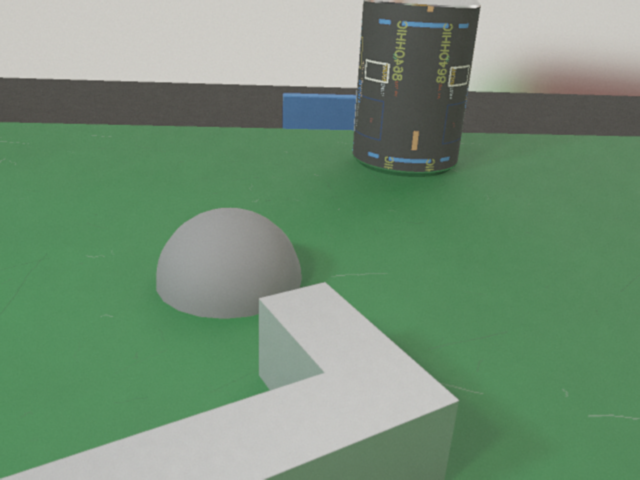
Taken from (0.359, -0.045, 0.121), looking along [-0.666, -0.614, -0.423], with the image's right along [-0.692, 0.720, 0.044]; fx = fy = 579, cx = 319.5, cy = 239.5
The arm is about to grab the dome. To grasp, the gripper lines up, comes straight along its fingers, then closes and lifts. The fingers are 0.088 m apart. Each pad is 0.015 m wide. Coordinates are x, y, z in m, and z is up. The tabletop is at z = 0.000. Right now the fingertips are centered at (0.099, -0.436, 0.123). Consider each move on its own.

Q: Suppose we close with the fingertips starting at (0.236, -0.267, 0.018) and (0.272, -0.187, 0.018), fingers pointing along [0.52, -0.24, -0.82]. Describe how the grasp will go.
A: It slips out as the fingers close.

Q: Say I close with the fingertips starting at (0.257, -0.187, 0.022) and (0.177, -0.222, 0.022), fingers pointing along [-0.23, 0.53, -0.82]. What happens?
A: It slips out of the fingers as they lift.
